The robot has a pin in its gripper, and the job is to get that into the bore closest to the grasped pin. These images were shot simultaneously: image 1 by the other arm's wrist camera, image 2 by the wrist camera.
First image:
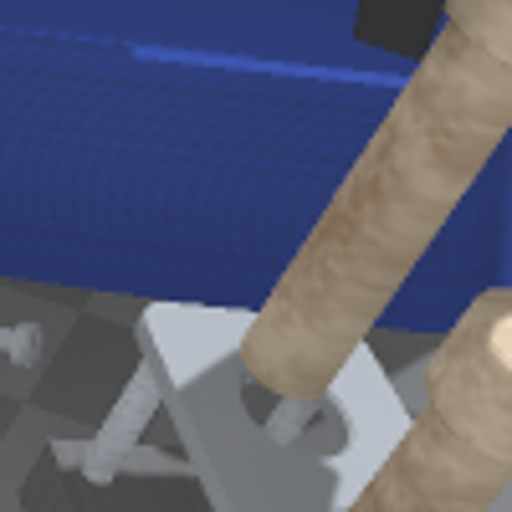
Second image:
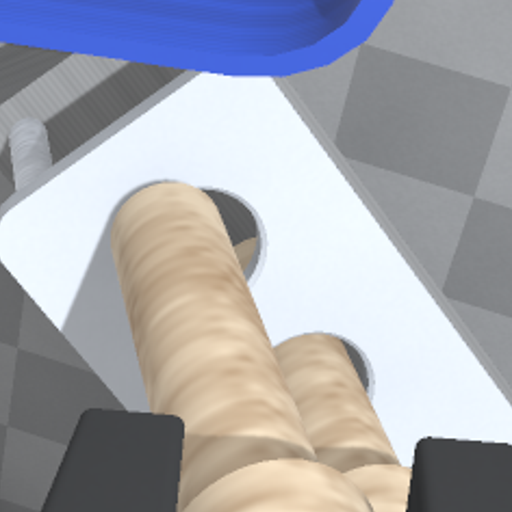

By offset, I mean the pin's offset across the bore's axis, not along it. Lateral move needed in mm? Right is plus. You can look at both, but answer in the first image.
4.9 mm

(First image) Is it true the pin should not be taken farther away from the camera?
Yes
